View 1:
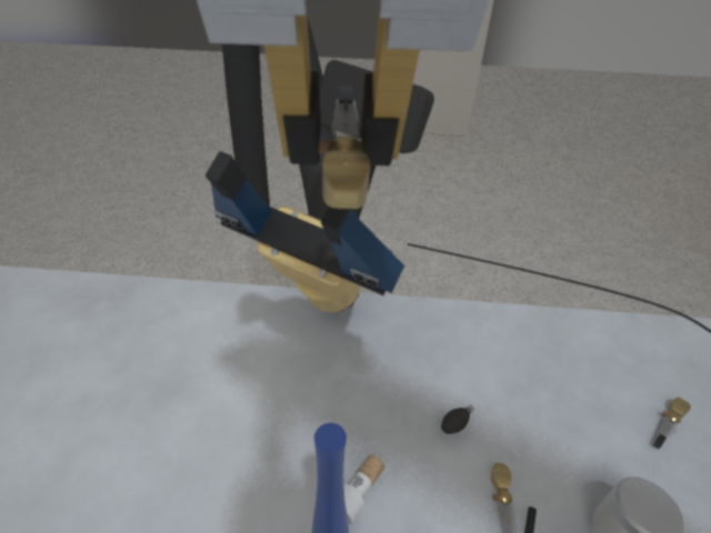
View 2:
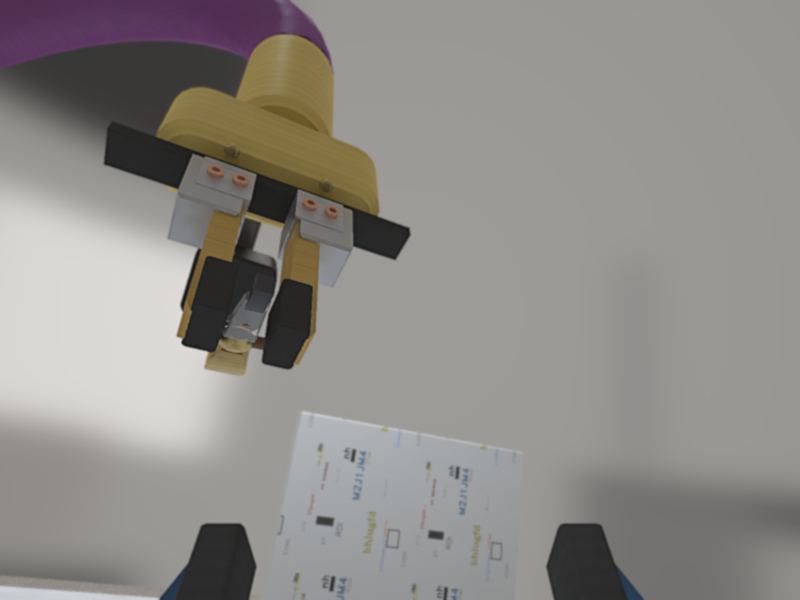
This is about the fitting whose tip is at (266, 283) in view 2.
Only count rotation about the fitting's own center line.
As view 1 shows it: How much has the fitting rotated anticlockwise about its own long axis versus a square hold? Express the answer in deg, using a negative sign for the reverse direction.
-1
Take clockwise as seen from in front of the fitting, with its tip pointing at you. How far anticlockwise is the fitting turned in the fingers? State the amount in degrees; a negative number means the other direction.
+1
